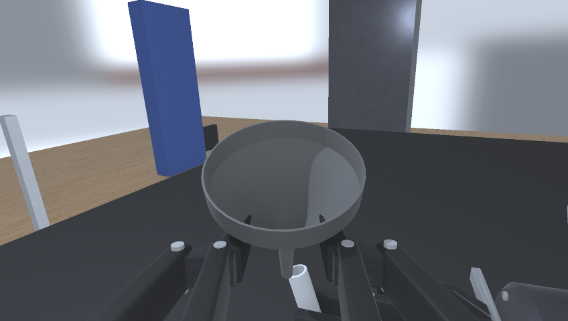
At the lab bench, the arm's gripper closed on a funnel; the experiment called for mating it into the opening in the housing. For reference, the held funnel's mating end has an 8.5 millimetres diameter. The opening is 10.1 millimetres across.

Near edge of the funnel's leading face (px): (288, 278)
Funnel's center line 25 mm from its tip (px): (286, 249)

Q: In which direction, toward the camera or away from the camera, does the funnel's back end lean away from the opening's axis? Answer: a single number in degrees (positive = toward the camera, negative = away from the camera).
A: 32

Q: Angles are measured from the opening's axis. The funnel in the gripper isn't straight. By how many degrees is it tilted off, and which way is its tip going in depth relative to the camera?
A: 32°, tip away from the camera
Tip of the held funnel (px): (286, 273)
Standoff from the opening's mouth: 6.4 mm
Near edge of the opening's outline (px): (298, 274)
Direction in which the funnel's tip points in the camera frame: [0.01, 0.76, 0.65]
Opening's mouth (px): (296, 270)
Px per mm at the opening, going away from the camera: 0.9

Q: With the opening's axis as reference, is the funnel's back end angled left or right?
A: Right

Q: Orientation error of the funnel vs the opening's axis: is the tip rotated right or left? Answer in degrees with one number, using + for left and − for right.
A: 9

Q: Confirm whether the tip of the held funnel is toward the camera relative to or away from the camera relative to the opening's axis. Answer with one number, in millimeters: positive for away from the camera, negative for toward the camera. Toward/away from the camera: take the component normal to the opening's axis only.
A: -10.0

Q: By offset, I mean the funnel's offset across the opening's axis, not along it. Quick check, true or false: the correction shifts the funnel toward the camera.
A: False
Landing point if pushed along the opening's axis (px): (290, 282)
